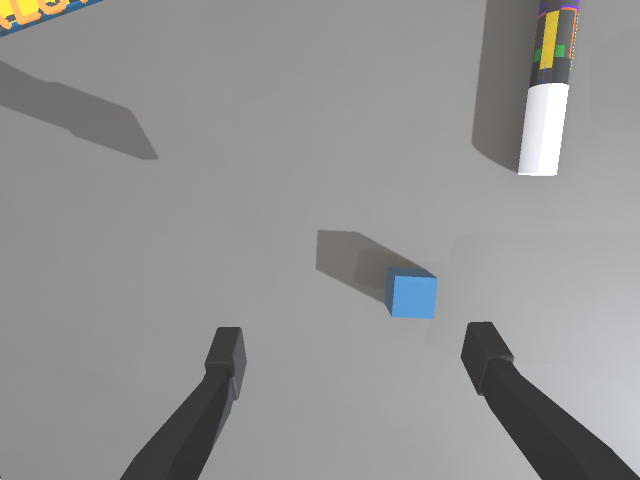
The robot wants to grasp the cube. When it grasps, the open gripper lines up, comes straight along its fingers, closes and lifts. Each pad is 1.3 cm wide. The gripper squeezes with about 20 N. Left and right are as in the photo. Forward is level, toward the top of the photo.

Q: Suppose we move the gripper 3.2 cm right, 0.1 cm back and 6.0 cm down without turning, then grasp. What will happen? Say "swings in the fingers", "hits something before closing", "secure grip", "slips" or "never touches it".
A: secure grip

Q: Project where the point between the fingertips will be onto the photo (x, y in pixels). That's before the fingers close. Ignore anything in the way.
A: (406, 295)

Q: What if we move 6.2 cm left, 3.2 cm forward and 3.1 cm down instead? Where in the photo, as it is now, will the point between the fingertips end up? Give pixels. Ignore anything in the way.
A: (196, 236)

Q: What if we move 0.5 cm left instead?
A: (338, 342)

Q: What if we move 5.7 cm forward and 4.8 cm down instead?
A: (345, 176)

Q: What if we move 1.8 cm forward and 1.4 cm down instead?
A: (351, 279)

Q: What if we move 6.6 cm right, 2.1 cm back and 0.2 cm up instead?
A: (549, 403)

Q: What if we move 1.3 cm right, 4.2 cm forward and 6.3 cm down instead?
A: (370, 207)

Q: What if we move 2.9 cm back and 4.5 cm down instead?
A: (344, 361)

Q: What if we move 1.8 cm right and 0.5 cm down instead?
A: (403, 336)
